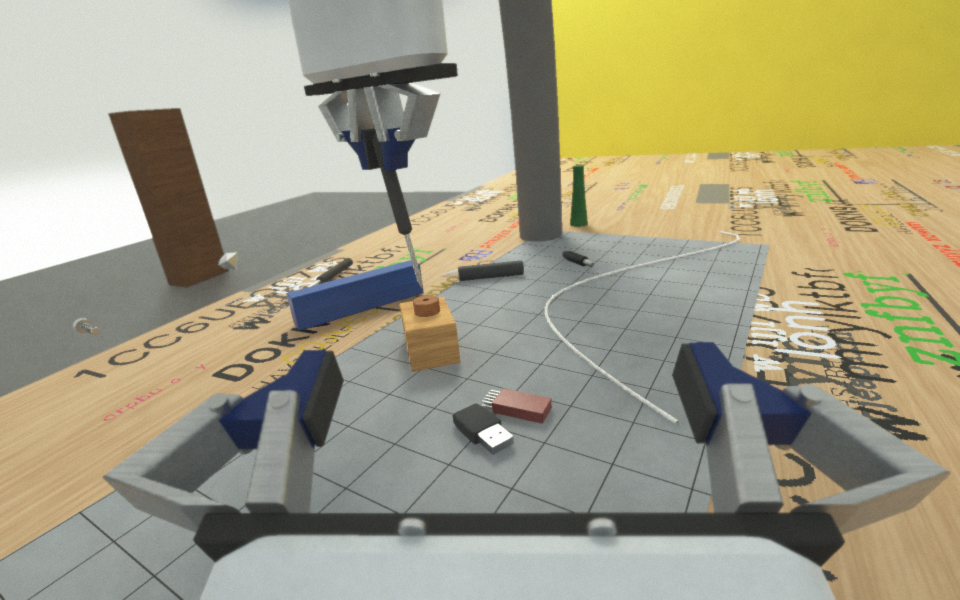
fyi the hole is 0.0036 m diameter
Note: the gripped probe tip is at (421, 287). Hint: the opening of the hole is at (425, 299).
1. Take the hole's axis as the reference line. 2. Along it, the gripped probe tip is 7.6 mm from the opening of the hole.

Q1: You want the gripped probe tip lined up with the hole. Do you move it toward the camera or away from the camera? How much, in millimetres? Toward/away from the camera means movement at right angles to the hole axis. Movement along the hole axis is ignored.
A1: toward, 1.5 mm
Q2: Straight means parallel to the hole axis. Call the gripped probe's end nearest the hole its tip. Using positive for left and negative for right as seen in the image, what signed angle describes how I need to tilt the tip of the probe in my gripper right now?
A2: 7.8°
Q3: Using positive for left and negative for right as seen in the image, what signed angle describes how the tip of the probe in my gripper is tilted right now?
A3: -7.8°
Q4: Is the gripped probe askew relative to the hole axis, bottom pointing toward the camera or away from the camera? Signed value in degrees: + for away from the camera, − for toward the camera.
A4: -9.9
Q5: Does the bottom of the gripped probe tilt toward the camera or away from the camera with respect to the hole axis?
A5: toward
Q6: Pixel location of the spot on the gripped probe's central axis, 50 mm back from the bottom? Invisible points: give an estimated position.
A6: (399, 208)
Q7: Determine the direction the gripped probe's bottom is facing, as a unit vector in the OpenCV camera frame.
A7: [0.24, 0.94, 0.23]
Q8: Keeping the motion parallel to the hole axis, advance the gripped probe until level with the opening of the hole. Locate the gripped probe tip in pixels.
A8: (423, 299)
